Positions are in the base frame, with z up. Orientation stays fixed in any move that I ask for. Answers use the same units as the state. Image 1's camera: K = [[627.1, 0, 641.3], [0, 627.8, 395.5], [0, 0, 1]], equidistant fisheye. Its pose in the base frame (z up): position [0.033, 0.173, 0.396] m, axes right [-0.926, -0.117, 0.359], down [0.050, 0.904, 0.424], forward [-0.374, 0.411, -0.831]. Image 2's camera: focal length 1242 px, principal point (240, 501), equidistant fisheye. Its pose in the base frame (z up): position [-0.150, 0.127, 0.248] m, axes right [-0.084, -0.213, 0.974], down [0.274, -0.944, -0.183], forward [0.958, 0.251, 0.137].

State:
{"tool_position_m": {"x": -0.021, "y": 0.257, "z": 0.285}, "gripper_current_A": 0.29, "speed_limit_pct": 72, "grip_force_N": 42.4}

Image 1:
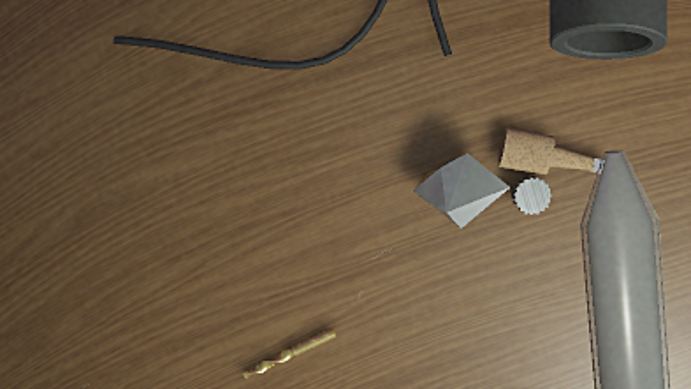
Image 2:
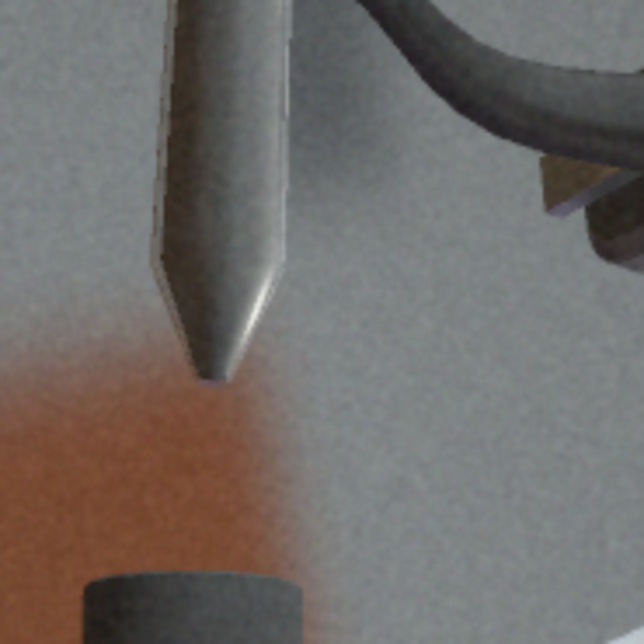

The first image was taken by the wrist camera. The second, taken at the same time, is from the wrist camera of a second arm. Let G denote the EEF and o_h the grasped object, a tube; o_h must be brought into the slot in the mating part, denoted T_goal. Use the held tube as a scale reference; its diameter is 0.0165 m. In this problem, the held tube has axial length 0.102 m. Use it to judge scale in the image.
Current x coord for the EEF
-0.021 m
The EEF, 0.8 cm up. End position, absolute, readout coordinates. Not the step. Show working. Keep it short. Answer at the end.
Now at {"x": -0.021, "y": 0.257, "z": 0.285}
Move by {"x": 0.000, "y": 0.000, "z": 0.008}
x: -0.021 + 0.000 = -0.021
y: 0.257 + 0.000 = 0.257
z: 0.285 + 0.008 = 0.293
Final answer: {"x": -0.021, "y": 0.257, "z": 0.293}
